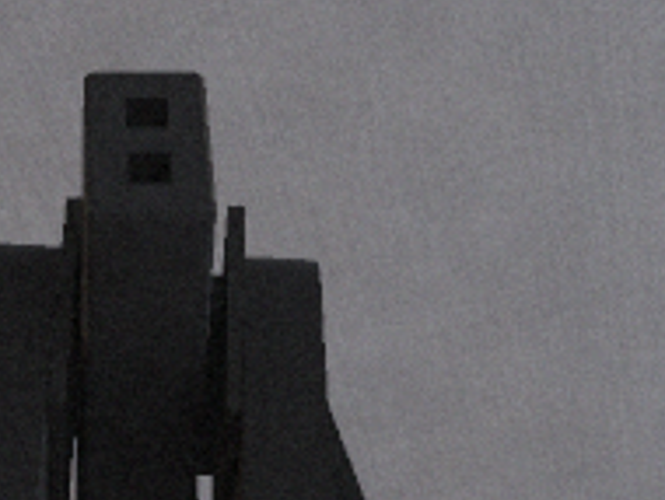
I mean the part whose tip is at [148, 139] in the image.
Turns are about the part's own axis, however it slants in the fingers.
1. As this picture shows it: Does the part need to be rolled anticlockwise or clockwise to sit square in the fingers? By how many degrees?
5° clockwise
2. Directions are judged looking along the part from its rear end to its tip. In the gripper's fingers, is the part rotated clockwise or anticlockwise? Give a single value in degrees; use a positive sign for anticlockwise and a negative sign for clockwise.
-5
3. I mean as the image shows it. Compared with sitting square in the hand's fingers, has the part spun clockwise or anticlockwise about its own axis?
Anticlockwise
